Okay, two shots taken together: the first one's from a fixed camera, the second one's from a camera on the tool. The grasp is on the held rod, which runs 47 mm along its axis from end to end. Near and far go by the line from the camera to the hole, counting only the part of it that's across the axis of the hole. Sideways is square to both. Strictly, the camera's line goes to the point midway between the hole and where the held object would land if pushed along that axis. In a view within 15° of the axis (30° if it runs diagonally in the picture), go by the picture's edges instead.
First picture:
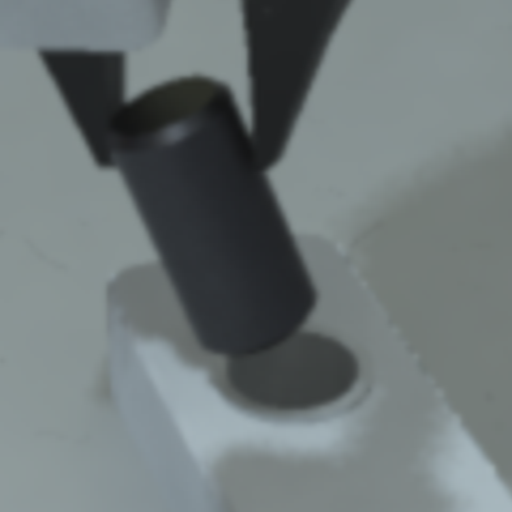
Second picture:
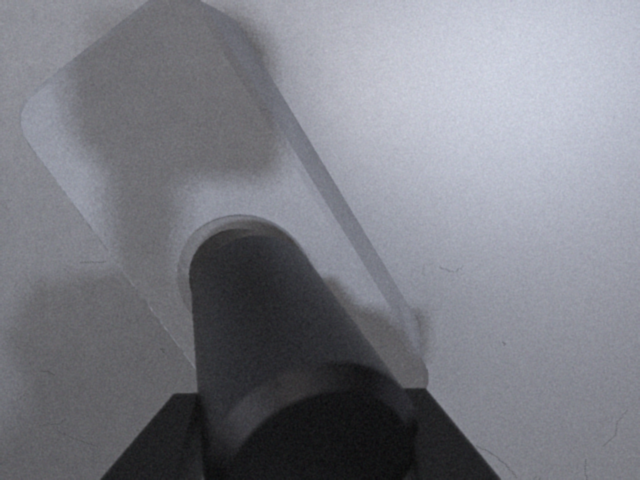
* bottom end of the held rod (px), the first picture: (260,324)
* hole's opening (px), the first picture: (292,369)
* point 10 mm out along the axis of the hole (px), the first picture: (293,325)
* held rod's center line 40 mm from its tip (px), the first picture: (178,138)
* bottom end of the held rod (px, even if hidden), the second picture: (254,290)
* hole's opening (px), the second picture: (243,282)
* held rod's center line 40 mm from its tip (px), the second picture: (306,429)
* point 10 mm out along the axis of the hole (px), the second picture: (231,302)
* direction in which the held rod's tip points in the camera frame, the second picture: [-0.28, -0.30, 0.91]
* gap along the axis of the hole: 11.9 mm
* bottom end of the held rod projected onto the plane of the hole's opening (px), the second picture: (267,268)
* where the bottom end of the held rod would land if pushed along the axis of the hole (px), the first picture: (260,376)
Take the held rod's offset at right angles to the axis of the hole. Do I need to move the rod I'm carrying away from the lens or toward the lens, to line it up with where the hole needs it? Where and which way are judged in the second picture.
I need to move it away from the lens.
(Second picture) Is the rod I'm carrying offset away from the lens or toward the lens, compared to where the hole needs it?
It's offset toward the lens.
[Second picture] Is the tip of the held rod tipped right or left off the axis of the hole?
left
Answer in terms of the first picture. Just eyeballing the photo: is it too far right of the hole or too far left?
It's too far left.
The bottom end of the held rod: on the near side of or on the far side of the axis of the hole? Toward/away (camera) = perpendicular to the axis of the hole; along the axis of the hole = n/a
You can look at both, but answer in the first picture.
near side
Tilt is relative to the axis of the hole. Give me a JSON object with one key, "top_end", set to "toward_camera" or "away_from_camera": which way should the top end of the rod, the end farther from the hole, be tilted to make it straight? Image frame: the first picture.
{"top_end": "toward_camera"}
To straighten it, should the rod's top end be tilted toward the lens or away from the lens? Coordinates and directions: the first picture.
Toward the lens, 5 degrees.
